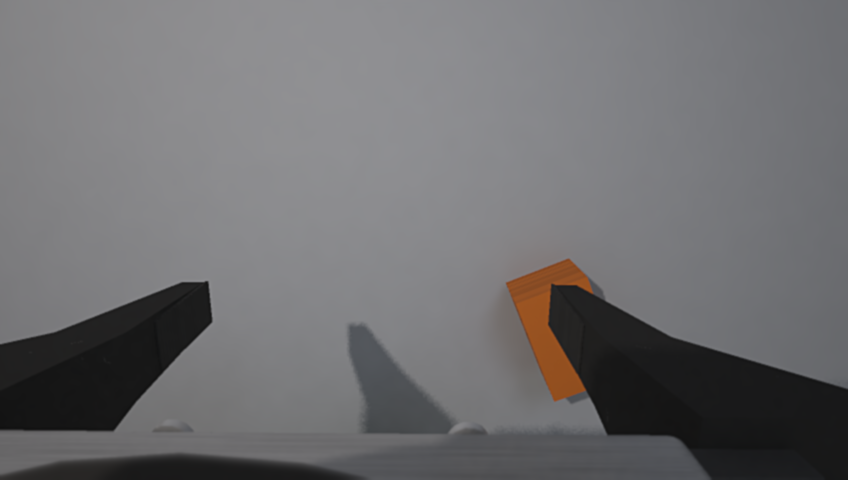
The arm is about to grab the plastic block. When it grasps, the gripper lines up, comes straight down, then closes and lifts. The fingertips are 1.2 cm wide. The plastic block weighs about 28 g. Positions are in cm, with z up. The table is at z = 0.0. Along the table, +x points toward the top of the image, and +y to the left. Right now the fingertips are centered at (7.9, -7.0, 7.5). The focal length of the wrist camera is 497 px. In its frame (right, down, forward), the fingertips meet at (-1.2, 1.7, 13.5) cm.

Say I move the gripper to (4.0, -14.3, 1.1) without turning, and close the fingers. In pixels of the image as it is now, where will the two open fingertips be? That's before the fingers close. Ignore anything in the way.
(462, 332) and (684, 334)

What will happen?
It's held firmly, and lifts cleanly.

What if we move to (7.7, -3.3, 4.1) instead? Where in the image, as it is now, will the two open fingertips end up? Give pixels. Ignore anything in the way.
(142, 270) and (415, 273)

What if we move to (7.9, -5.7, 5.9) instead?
(189, 283) and (494, 285)

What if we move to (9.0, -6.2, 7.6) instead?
(174, 262) and (523, 265)

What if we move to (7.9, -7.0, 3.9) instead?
(254, 263) and (524, 265)

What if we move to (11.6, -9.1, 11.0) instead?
(225, 180) and (727, 184)

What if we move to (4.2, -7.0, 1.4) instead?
(282, 331) and (507, 333)

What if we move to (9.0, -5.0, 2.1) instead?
(213, 219) and (462, 221)
